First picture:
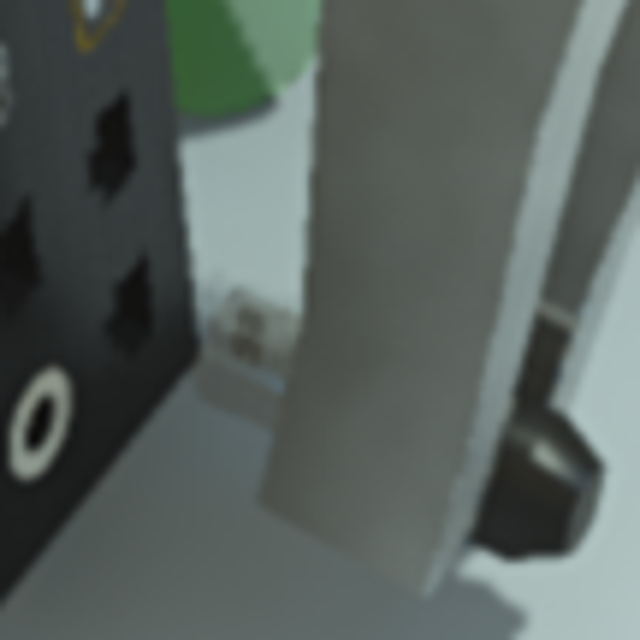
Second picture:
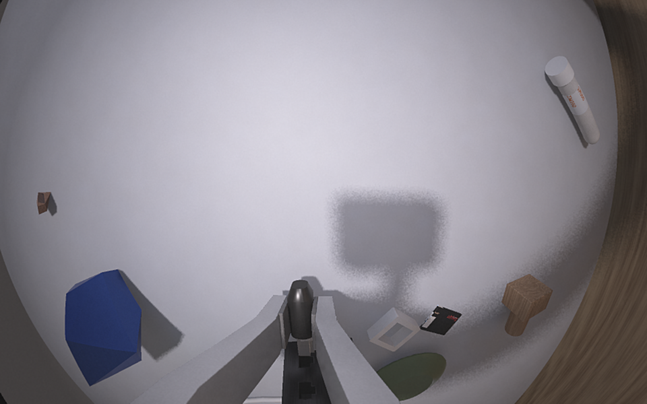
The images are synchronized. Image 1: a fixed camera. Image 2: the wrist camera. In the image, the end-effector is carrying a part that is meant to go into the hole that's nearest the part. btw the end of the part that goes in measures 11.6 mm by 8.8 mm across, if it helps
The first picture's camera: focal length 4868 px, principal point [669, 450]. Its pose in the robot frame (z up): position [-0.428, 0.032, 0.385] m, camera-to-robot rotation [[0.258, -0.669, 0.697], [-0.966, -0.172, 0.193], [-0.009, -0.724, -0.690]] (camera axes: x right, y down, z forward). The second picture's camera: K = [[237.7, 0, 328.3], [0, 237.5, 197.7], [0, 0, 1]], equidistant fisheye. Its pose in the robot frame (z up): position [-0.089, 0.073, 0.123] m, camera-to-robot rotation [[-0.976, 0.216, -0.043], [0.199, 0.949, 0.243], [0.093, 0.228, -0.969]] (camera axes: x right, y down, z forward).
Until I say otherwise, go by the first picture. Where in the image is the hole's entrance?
[134, 309]
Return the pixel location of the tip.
[216, 343]
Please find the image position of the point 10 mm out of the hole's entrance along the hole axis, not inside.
[213, 334]
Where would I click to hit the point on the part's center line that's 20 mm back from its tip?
[377, 416]
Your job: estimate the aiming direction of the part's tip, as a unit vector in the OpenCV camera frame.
[-0.89, -0.40, 0.21]
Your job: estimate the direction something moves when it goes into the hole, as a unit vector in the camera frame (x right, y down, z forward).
[-0.90, -0.29, 0.32]
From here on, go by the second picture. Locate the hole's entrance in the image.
[304, 360]
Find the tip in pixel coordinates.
[305, 349]
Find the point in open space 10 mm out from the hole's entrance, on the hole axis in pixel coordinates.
[302, 350]
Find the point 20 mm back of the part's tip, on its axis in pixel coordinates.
[302, 324]
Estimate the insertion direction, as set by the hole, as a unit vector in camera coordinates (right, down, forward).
[0.02, 0.97, 0.23]
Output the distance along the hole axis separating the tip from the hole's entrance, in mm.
11.4
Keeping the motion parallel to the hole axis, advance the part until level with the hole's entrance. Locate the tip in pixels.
[306, 360]
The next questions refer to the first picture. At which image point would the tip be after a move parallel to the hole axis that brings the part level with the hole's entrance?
[126, 313]
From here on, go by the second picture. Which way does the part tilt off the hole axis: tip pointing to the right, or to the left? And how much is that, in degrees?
1° left
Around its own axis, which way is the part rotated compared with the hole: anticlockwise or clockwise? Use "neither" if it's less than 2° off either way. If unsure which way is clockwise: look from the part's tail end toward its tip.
Clockwise
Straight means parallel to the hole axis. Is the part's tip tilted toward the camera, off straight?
Yes.
